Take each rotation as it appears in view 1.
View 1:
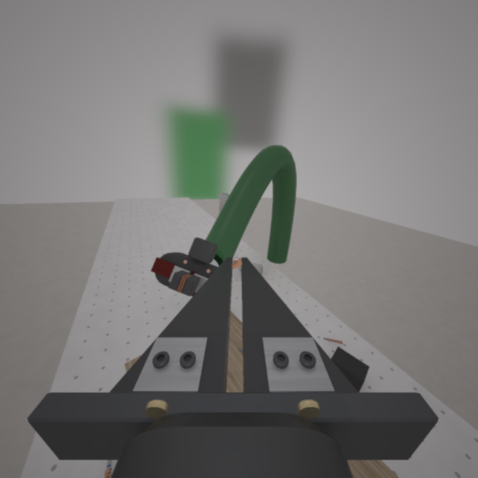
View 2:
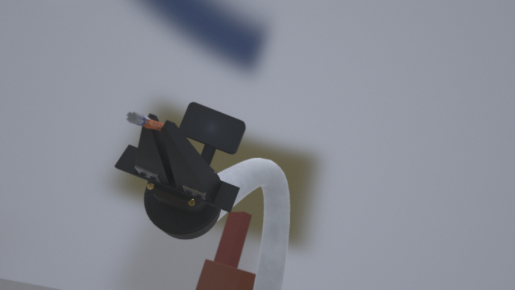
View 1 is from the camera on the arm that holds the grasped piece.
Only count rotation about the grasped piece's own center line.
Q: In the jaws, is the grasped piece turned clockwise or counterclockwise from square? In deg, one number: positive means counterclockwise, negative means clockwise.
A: 24
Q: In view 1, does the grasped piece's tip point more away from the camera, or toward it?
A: Away
